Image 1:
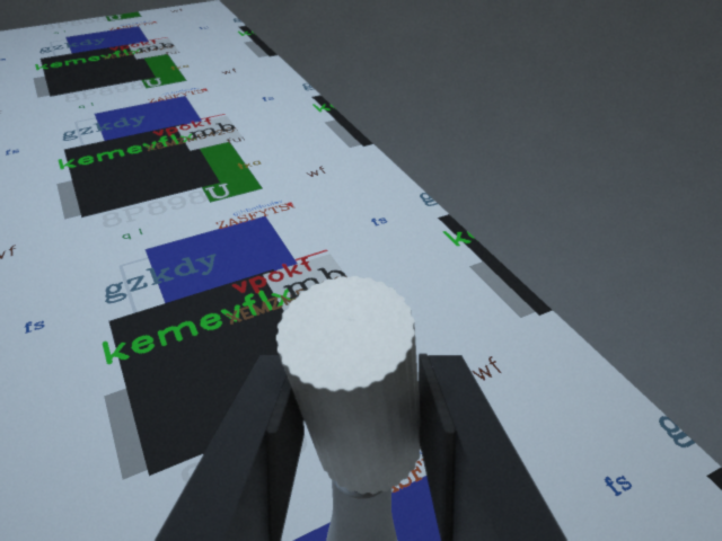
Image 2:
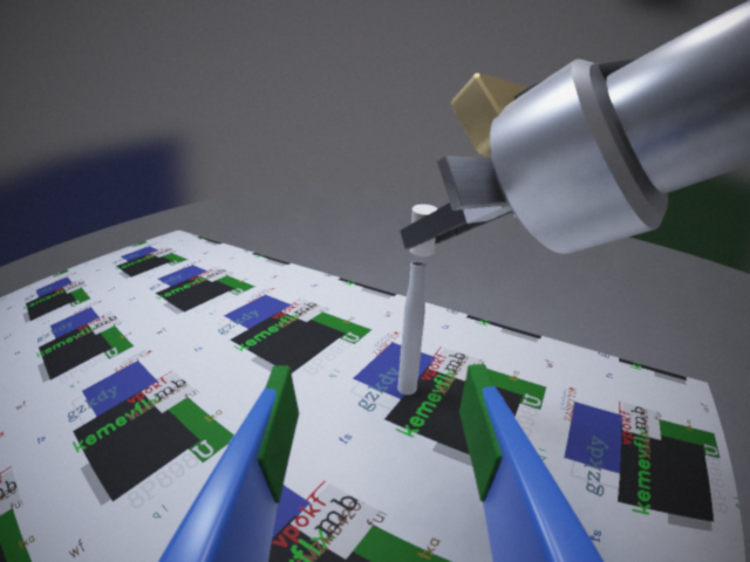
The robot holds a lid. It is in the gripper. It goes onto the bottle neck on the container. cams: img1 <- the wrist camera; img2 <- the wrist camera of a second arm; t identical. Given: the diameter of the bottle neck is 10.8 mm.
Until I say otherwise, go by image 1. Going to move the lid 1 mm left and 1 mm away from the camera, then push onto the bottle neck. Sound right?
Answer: No. Swing the lid's back end 5.9° right and 8.3° away from the camera, pivoting on its leading end. Then make that move, and guide it straight on.
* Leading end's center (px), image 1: [369, 441]
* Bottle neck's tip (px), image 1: [362, 468]
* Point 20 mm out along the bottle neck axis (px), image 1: [362, 397]
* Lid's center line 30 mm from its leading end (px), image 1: [346, 335]
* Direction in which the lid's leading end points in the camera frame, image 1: [0.11, 0.65, 0.75]
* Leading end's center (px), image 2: [421, 250]
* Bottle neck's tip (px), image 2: [418, 263]
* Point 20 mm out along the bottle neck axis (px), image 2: [420, 236]
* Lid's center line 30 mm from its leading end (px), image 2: [425, 211]
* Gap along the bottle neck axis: 10 mm
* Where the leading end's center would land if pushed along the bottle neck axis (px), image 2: [420, 263]
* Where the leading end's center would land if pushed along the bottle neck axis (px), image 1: [368, 474]
